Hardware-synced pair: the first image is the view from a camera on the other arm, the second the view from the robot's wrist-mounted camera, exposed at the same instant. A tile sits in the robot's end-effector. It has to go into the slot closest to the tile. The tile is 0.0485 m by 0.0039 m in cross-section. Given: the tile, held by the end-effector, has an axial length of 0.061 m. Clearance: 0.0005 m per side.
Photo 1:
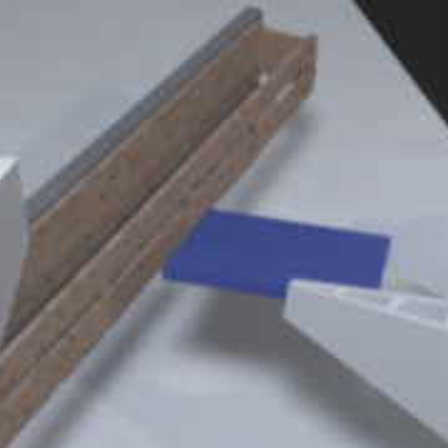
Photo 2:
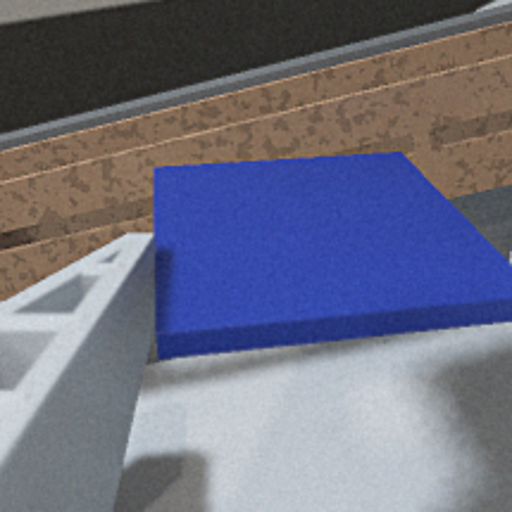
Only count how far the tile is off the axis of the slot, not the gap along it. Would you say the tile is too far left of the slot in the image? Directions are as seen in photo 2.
Yes
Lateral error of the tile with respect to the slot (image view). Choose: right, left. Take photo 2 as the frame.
Left
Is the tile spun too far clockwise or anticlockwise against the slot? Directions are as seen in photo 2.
clockwise
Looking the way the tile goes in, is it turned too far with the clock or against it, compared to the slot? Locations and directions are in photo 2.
With it
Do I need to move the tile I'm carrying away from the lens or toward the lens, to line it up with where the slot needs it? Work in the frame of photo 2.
I need to move it away from the lens.
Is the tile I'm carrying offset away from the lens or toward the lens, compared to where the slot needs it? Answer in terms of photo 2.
It's offset toward the lens.
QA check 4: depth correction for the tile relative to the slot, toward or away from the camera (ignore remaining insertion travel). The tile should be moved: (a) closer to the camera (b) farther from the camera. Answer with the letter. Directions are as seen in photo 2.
b
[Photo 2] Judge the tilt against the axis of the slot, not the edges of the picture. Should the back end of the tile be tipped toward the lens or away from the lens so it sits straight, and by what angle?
Away from the lens, 4°
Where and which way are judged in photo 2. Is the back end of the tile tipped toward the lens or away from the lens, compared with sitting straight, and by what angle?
Toward the lens, 4°
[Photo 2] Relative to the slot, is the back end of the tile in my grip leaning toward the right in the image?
Yes
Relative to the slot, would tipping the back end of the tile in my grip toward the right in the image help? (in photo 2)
No
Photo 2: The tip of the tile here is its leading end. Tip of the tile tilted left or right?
Left
